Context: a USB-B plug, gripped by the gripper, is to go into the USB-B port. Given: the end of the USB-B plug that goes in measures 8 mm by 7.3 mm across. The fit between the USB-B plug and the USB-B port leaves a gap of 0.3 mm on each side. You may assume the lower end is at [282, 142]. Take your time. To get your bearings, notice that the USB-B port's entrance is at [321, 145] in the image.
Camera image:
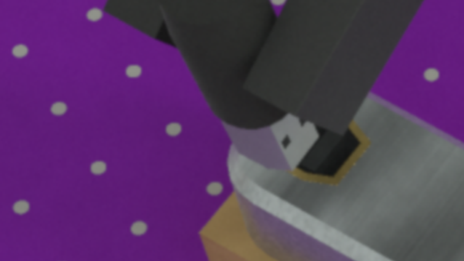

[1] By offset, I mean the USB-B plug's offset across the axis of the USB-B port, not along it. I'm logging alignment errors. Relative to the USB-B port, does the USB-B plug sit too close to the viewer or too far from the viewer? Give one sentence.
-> It sits too close to the viewer.

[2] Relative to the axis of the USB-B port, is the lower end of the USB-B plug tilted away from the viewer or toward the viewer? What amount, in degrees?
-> Away, 1°

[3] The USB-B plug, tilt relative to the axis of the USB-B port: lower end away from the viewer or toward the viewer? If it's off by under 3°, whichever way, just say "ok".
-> ok

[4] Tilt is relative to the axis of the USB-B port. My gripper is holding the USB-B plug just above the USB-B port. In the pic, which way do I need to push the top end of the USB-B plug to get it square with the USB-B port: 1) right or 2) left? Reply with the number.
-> 1

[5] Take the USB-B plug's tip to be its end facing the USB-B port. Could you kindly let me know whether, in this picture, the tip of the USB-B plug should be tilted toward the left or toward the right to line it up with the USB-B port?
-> The tip should be tilted toward the left.

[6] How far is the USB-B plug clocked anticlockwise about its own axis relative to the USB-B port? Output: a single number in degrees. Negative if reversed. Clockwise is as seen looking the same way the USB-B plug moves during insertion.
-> 0
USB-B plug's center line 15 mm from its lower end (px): [249, 76]
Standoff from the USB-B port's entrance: 6.6 mm
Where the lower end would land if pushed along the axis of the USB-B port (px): [289, 170]
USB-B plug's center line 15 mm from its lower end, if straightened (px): [263, 71]
